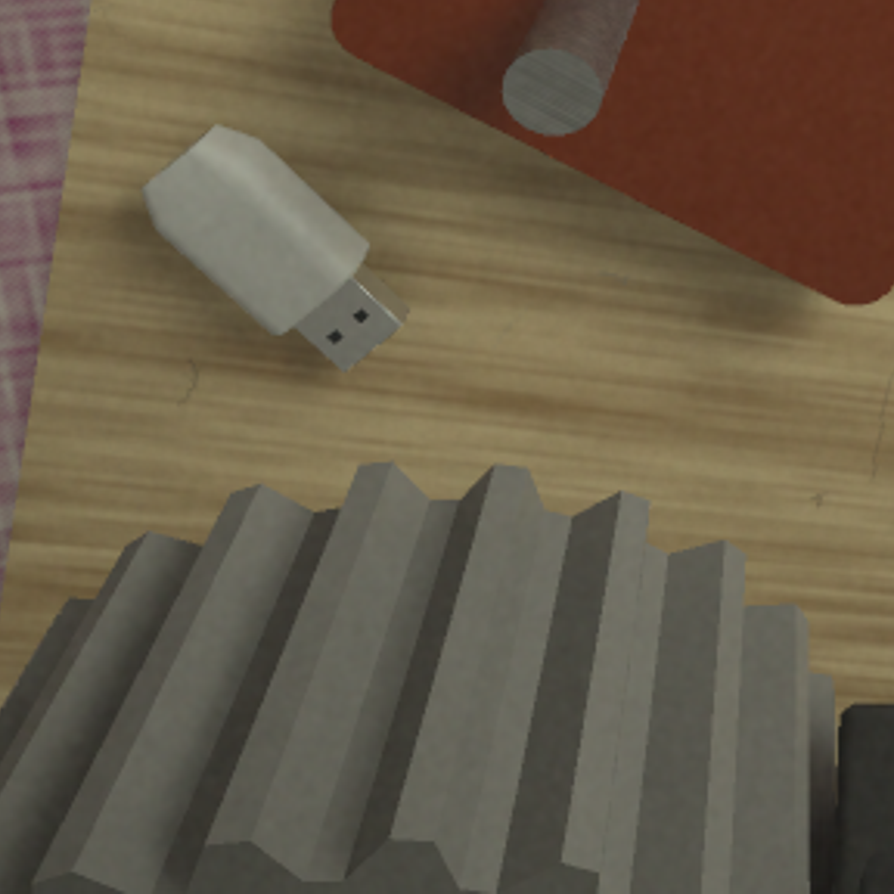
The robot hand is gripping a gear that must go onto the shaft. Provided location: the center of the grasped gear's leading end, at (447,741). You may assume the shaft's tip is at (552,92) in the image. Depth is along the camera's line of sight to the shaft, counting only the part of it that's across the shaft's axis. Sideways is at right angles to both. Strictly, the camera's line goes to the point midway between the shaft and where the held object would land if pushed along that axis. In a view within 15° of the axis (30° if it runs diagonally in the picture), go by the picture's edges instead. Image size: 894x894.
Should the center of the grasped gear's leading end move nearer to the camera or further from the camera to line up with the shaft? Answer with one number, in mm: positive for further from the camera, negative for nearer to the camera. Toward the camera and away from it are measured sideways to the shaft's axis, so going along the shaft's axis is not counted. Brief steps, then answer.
Leading end at (447,741), shaft at (552,92)
Gap along the axis ≈ 62.8 mm
Pushed straight on, it lands at (629,146)
Its miss has a component of 28.4 px further from the camera
Scale that way ≈ 7.38 px/mm
Offset = 28.4 / 7.38 = 3.8 mm
Final answer: -3.8
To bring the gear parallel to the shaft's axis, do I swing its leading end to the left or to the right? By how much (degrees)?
Right, 3 deg
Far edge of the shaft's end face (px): (537,132)
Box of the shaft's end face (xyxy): [502, 49, 601, 135]
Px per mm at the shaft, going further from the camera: 7.5
